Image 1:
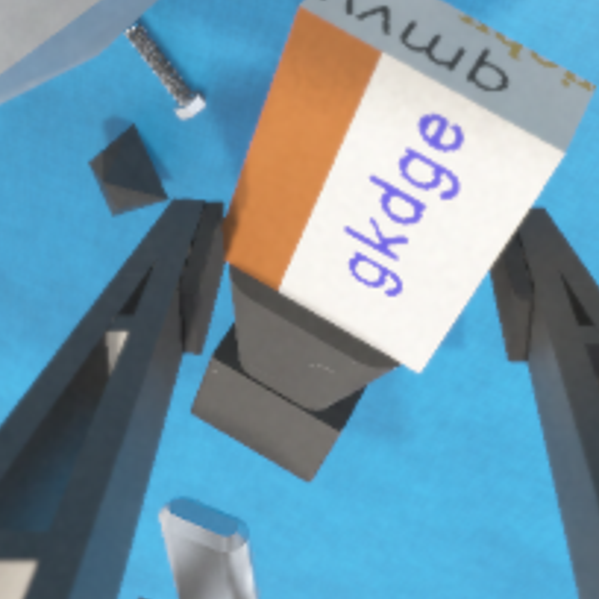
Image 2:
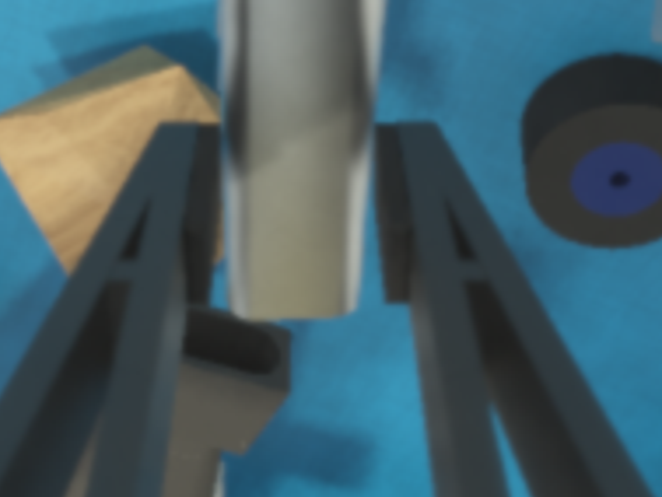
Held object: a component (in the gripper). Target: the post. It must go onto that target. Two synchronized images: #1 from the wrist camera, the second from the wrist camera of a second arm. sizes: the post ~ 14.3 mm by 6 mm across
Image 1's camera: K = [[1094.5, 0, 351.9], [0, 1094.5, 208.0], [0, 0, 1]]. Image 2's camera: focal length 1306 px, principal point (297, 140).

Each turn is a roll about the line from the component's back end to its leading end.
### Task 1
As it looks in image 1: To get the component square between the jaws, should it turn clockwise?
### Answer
no
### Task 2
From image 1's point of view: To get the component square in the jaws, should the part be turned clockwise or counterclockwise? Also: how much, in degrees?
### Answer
23° counterclockwise
